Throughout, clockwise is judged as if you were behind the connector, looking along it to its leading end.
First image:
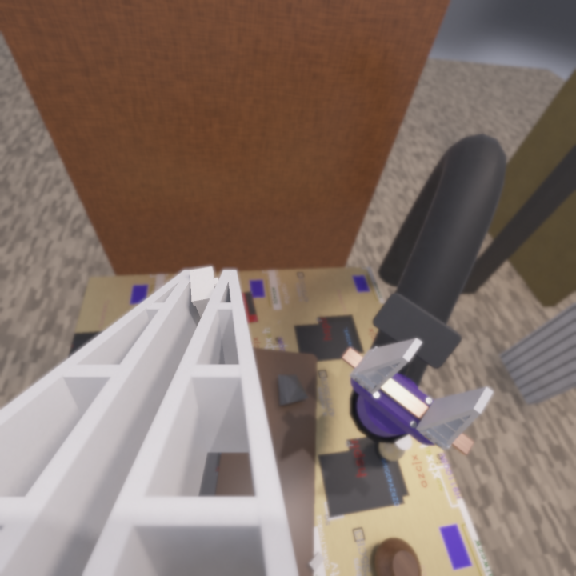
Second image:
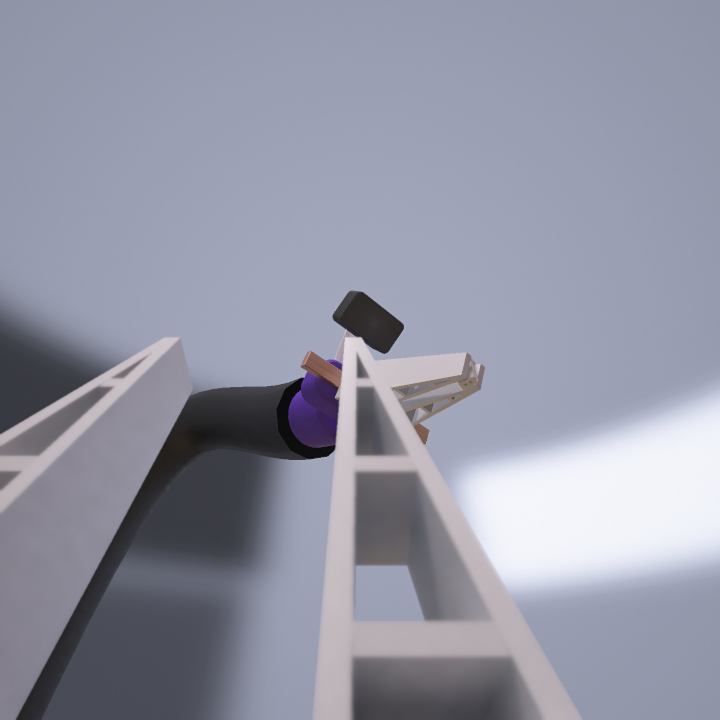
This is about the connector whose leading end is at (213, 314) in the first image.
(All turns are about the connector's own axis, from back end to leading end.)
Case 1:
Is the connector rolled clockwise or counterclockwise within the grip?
Counterclockwise
